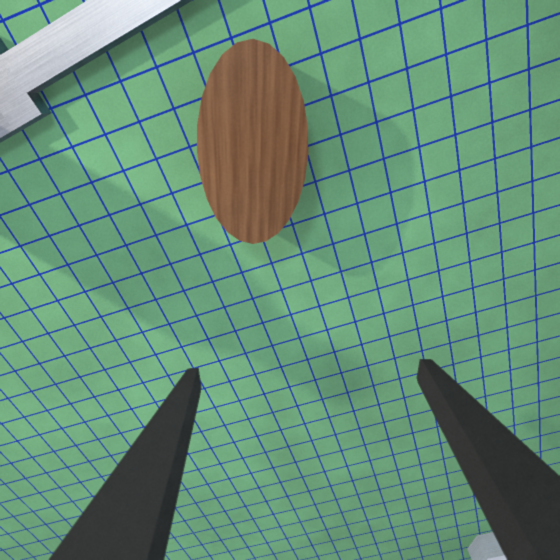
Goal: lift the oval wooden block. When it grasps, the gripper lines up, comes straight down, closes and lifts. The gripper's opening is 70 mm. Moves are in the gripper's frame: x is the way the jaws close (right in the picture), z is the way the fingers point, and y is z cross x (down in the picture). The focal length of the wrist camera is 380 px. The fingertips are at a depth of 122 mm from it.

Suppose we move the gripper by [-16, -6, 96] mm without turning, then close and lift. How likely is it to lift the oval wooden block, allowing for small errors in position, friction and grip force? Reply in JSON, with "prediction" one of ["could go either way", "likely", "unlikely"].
{"prediction": "unlikely"}
